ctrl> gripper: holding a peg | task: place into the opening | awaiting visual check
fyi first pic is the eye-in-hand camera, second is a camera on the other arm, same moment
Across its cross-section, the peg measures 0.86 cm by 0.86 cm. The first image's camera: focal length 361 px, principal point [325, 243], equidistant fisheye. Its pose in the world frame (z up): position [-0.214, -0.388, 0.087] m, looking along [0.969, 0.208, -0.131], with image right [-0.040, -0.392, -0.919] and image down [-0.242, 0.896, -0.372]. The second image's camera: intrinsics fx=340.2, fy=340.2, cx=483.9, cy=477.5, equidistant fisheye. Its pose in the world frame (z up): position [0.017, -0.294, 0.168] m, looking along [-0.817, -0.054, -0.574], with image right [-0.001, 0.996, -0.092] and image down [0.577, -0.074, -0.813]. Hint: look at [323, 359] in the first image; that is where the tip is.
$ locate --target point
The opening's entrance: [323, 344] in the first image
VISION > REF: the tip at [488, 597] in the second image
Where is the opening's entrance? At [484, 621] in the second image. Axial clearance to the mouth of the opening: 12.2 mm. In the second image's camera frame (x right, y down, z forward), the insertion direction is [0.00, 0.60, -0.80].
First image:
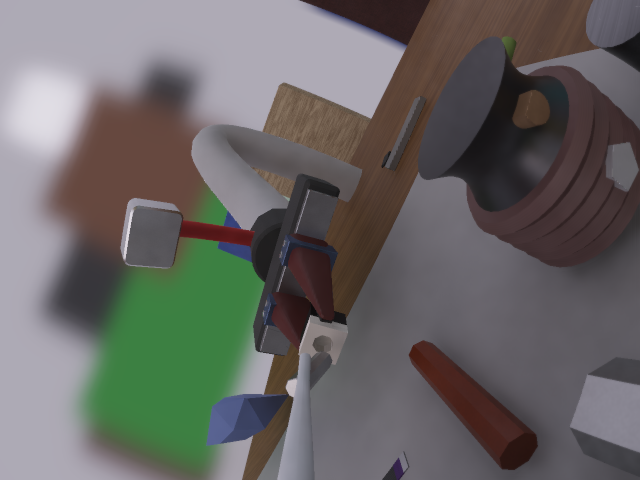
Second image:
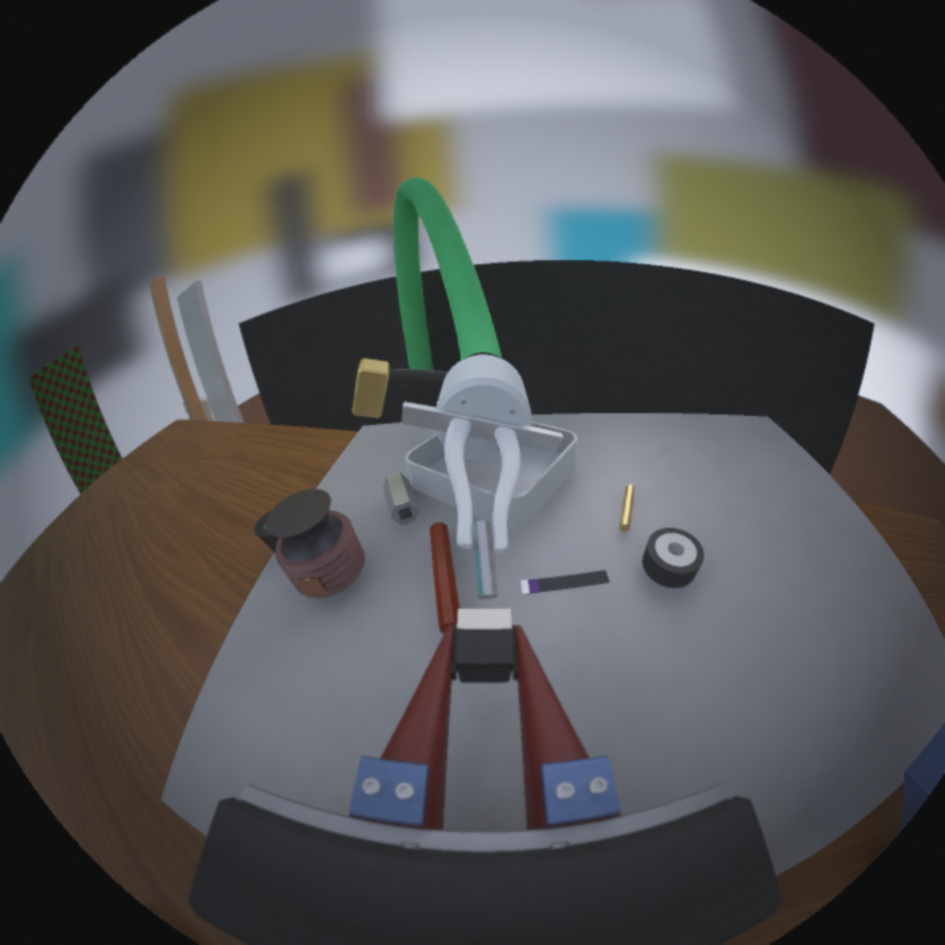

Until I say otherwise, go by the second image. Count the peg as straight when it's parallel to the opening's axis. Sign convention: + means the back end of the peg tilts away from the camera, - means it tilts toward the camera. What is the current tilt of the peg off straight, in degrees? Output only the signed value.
-21

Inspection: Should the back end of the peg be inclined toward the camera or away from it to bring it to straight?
The back end should be inclined 21° away from the camera.

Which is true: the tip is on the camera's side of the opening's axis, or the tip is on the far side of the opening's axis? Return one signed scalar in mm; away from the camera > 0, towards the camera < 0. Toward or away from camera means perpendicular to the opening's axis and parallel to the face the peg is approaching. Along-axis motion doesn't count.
0.6

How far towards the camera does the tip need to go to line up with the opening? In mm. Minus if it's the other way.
0.6

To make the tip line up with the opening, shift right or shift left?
Left

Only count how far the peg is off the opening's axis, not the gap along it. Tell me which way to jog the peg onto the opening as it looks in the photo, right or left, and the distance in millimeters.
Left, 1.5 millimeters

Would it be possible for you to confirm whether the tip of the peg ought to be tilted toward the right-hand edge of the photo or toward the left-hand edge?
It ought to be tilted toward the left-hand edge.
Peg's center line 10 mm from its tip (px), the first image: [316, 367]
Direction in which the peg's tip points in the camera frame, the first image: [0.30, -0.03, 0.95]
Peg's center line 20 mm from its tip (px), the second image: [484, 554]
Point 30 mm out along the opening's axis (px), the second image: [484, 564]
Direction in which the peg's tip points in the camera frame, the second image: [0.09, 0.84, -0.53]
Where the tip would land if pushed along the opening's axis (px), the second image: [488, 621]
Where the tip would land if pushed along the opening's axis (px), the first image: [323, 347]

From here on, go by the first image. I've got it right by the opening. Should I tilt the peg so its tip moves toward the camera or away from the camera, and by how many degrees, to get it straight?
Tip toward the camera, 11°

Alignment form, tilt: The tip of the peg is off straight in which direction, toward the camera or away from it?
The tip is off straight by 11° away from the camera.
